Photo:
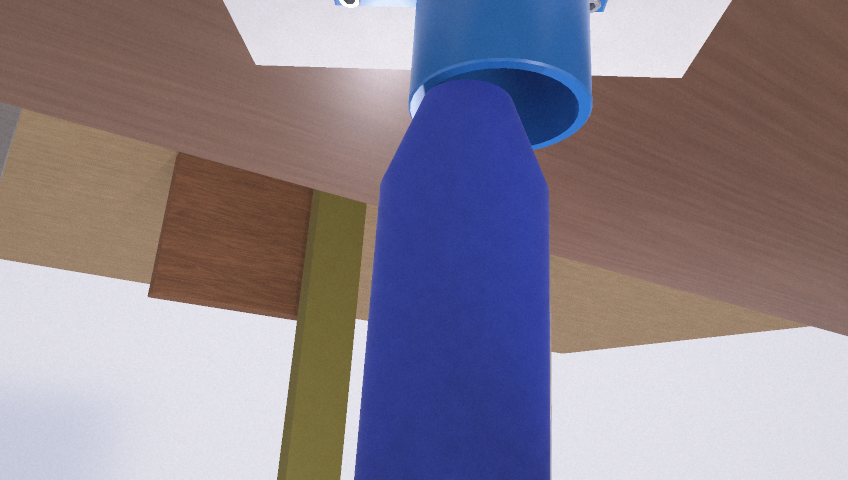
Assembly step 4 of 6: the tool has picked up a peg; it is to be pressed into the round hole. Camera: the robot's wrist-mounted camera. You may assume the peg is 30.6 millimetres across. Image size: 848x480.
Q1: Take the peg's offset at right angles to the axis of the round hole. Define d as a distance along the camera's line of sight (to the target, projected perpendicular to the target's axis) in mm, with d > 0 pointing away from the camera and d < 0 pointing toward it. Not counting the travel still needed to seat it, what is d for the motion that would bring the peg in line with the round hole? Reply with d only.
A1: 5
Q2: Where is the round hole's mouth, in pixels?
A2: (498, 113)
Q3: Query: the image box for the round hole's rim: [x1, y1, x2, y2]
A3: [420, 68, 578, 149]
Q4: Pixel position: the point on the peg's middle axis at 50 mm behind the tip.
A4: (456, 369)
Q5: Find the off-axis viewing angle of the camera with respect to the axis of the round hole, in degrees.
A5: 60°
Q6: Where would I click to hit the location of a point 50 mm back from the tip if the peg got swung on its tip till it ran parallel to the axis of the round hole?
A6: (456, 369)
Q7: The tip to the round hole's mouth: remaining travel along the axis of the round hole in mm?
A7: 1 mm
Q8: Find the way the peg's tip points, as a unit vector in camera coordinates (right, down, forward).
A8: [0.06, -0.95, 0.31]
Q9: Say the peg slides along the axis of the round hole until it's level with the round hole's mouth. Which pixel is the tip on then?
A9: (467, 99)
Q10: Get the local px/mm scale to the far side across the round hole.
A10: 2.6
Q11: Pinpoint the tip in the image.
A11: (467, 104)
